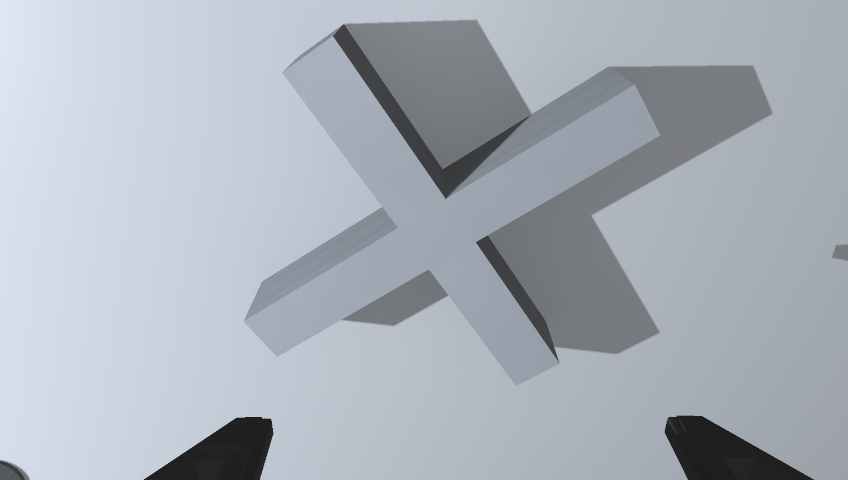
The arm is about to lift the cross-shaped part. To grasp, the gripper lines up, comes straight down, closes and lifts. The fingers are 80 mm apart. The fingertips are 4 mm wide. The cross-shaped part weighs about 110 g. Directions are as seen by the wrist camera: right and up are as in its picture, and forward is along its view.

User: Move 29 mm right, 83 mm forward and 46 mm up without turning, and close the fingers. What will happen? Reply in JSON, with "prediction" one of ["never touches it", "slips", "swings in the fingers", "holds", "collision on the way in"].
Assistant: {"prediction": "collision on the way in"}
